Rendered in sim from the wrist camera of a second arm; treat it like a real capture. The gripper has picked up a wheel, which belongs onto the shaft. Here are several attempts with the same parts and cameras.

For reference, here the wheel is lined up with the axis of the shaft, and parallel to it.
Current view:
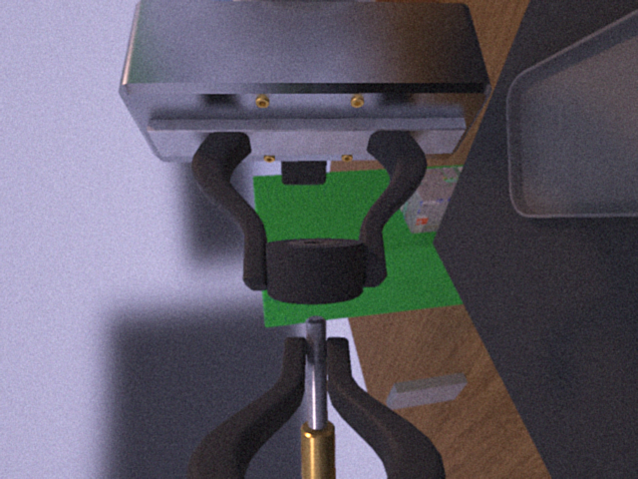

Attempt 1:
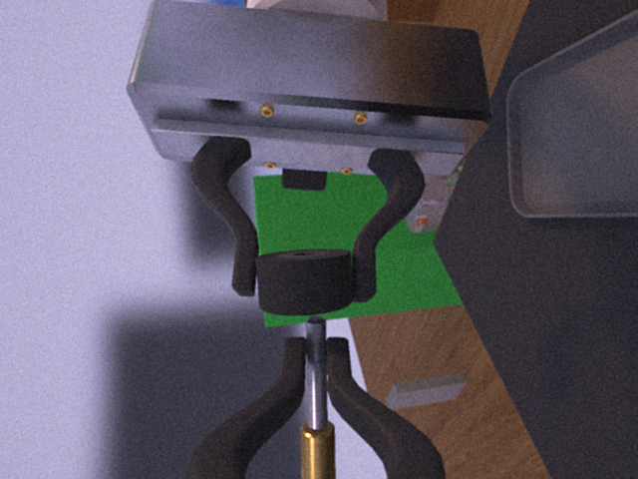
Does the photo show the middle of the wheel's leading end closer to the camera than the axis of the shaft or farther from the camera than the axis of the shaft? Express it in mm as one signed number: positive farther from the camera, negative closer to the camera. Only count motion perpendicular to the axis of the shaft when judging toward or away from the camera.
1.9
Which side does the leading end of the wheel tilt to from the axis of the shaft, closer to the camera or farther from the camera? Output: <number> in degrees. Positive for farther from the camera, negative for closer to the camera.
-1
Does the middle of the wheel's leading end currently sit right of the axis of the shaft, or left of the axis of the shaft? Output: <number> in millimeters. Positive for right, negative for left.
-3.1
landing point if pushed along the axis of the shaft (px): (306, 316)

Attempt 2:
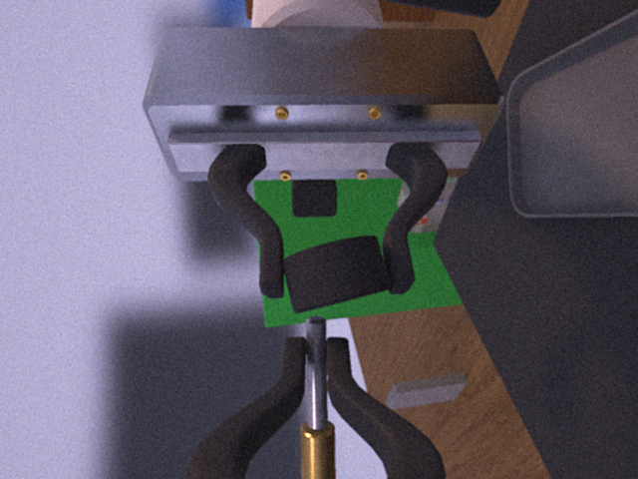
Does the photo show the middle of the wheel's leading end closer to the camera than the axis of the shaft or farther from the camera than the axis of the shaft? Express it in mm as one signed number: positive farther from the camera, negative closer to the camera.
-6.9
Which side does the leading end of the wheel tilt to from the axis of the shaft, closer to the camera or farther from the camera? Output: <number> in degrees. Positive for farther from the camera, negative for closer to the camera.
-15
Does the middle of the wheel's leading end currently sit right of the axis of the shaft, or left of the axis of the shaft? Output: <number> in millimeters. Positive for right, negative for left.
9.2
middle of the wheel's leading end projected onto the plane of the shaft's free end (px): (343, 323)

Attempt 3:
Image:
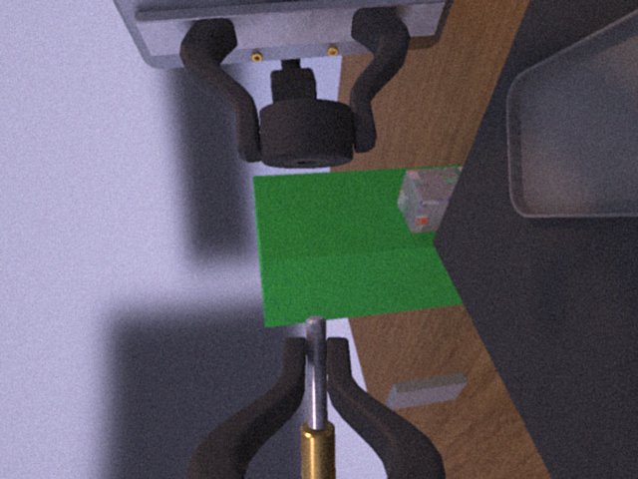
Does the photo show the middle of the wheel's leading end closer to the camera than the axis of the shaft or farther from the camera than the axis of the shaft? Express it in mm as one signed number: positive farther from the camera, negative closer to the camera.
9.4
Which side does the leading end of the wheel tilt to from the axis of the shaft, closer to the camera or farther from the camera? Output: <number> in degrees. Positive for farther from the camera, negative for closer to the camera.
-3
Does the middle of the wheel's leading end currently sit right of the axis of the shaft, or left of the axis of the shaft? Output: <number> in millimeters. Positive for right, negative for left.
-1.9
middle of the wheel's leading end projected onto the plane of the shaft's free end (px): (310, 310)

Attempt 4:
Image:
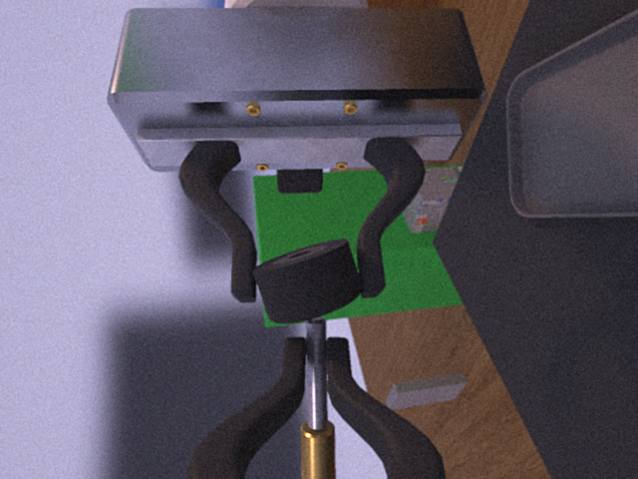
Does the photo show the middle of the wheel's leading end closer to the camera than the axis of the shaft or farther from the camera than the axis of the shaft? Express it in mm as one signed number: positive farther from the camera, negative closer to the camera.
-4.0
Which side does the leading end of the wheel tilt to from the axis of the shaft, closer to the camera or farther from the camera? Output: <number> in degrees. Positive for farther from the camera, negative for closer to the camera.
1
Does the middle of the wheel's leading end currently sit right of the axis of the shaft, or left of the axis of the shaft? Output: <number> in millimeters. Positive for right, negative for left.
0.2
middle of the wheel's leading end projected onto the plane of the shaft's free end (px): (316, 321)

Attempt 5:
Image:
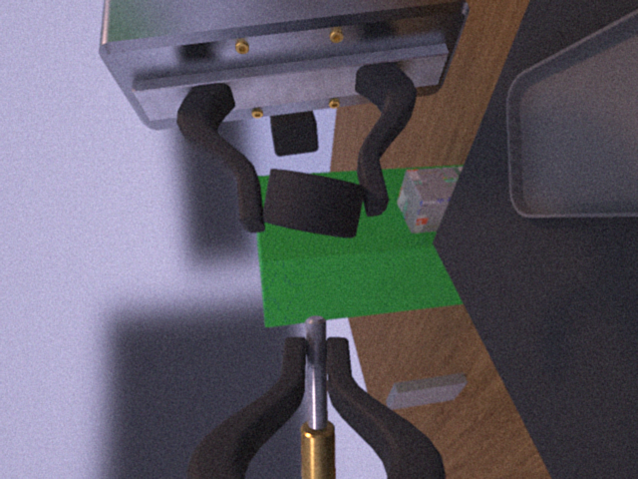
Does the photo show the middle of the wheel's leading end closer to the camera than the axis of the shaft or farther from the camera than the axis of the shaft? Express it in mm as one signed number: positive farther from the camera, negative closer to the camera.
2.2
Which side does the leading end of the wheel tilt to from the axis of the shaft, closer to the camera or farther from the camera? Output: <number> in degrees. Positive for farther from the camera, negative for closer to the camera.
0
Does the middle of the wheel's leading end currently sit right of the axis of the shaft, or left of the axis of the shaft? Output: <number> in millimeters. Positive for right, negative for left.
-1.9
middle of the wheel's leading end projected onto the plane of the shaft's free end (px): (310, 316)
